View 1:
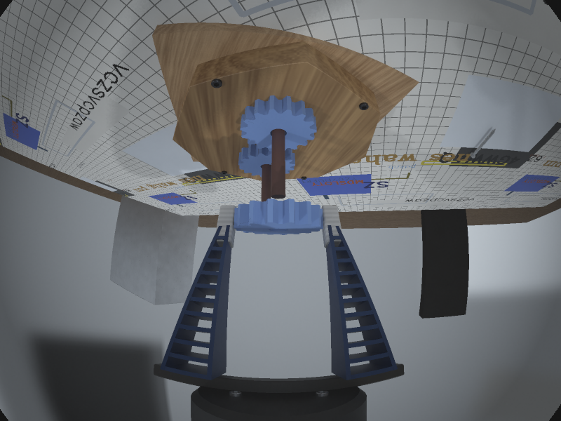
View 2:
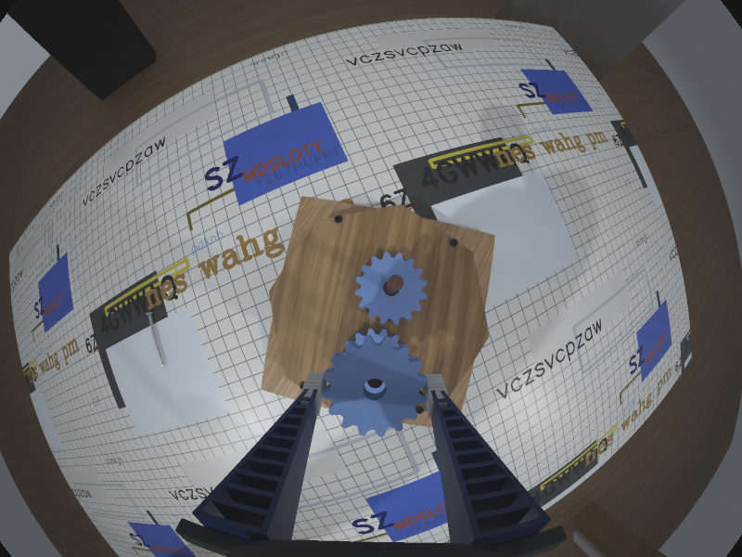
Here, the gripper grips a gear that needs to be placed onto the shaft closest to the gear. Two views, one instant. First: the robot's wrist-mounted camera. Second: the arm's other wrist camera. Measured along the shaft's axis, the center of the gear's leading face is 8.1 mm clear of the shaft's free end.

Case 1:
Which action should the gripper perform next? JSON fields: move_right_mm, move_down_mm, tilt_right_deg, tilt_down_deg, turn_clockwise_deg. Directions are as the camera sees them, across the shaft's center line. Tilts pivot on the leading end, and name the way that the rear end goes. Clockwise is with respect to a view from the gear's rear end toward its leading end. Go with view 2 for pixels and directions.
{"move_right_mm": 0.1, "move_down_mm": 0.8, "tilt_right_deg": 0, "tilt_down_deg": 0, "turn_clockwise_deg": 0}

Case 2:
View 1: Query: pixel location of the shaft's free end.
[278, 196]

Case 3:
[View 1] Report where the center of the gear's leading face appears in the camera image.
[278, 210]

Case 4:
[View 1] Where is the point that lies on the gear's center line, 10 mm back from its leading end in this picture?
[278, 227]

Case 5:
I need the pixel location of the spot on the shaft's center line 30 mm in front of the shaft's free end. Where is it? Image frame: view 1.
[278, 248]

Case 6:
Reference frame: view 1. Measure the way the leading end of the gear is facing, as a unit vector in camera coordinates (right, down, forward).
[0.00, -0.98, 0.21]

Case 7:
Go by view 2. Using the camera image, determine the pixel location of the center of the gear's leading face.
[374, 383]

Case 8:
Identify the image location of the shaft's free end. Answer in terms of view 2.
[375, 380]

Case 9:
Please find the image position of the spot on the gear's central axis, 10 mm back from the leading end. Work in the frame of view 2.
[374, 389]

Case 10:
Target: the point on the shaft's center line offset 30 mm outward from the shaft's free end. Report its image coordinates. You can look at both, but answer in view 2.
[374, 398]

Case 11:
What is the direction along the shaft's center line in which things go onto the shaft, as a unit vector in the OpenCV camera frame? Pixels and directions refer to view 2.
[0.03, 0.09, 1.00]

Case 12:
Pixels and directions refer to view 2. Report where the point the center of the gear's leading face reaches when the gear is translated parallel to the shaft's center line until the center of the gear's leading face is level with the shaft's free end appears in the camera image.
[375, 379]

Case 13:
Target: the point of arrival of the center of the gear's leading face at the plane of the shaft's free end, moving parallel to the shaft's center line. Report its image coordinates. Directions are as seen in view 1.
[278, 197]
